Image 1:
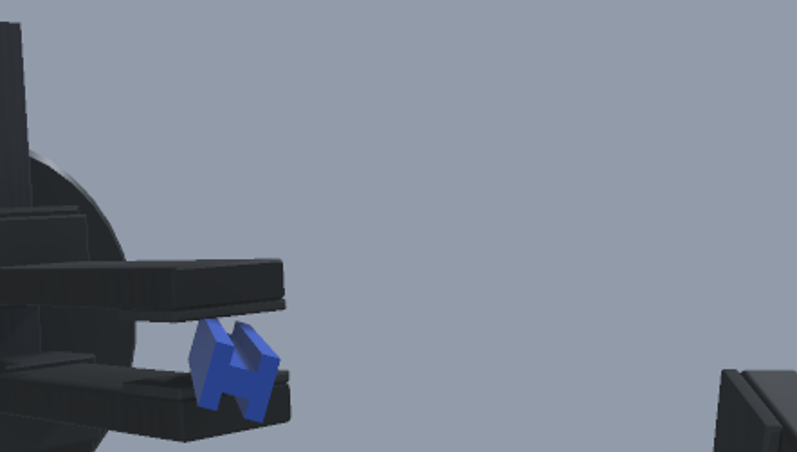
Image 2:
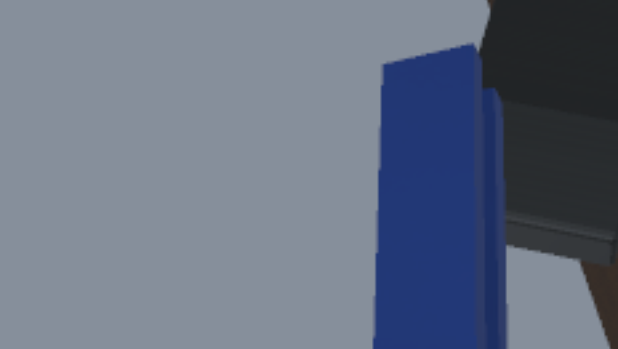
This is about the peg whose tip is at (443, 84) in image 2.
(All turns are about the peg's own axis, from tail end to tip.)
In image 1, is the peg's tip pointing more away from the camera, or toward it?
Toward

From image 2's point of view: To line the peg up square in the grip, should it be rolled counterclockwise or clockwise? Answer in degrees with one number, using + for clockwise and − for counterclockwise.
19

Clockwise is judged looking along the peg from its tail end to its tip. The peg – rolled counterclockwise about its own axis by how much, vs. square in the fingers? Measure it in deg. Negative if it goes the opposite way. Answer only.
19

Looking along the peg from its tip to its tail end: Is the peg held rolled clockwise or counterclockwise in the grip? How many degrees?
Clockwise, 19°

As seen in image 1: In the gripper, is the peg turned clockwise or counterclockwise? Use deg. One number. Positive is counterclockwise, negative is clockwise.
-19
